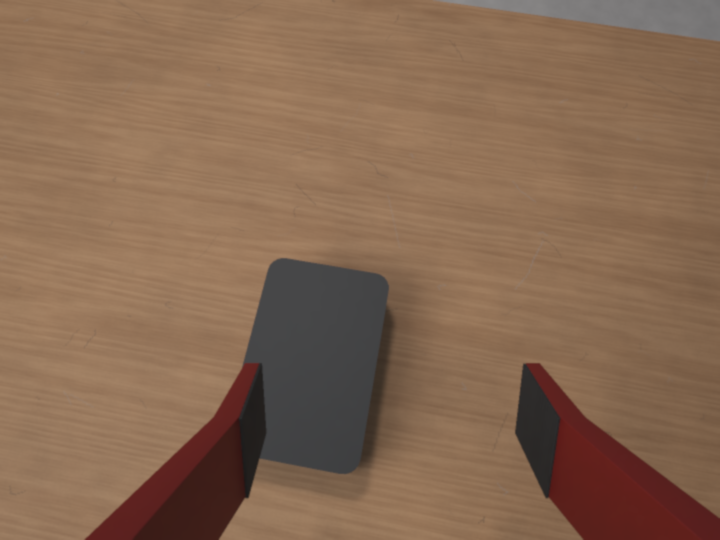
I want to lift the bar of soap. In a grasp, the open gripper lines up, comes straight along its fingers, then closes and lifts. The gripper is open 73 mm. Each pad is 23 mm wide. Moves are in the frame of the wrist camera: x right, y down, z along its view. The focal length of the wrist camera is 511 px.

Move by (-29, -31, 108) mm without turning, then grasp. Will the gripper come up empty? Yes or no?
No

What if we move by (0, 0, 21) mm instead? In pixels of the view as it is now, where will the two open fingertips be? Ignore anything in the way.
(276, 382) and (498, 382)

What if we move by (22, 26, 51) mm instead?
(345, 432) and (533, 432)

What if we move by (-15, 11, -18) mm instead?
(191, 460) and (480, 460)
